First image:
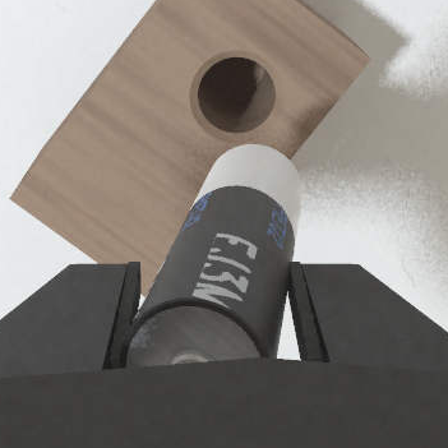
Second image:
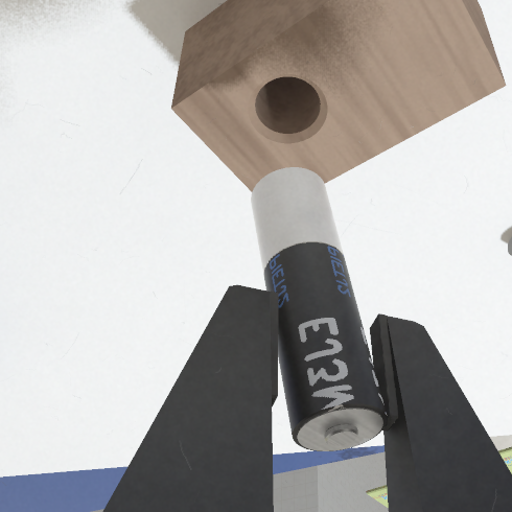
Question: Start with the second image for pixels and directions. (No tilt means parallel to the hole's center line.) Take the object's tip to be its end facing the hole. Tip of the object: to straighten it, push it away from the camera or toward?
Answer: Away
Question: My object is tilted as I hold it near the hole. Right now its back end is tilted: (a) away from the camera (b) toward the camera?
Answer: a
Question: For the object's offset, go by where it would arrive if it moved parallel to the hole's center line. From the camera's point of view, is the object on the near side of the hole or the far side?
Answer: The near side.
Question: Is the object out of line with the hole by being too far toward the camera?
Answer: Yes
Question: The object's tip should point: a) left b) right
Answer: b
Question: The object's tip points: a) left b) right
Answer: a
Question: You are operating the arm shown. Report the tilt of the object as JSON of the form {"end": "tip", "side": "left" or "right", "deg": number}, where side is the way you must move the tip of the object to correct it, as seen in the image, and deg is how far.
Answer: {"end": "tip", "side": "right", "deg": 9}
